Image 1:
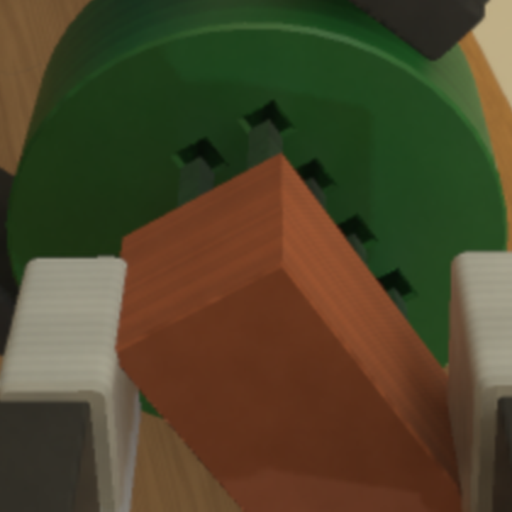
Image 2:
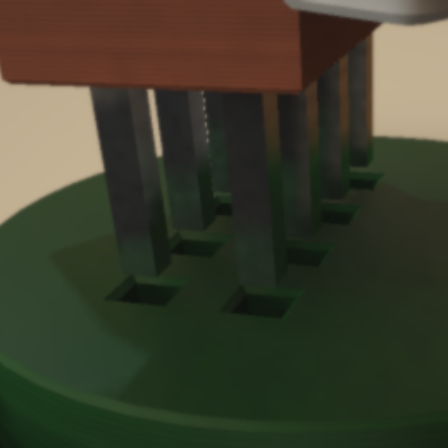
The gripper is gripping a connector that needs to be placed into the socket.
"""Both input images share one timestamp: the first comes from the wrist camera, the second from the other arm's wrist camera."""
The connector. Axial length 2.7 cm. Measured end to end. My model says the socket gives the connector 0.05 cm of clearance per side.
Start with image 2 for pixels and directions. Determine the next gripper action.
It's lined up and straight, so push it straight in.
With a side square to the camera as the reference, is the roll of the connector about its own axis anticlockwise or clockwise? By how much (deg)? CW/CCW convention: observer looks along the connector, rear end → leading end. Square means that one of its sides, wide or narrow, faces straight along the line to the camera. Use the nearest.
20° clockwise
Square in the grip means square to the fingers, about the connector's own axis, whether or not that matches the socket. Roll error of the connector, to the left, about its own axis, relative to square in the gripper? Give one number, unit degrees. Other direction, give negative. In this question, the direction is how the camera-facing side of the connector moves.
-31
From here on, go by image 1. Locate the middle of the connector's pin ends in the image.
(295,237)
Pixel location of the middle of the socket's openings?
(297,227)
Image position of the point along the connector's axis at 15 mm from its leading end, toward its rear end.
(299,339)
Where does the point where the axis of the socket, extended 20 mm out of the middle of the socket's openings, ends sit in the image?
(301,366)
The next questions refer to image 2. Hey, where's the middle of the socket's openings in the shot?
(263,227)
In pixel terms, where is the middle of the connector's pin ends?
(265,208)
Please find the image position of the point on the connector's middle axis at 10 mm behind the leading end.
(254,64)
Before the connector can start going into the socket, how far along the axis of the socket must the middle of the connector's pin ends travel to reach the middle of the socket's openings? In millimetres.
1 mm
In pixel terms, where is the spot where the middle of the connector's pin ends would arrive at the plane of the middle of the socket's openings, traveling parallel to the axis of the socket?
(266,227)
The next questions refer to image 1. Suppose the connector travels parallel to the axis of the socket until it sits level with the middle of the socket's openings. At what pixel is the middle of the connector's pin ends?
(295,228)
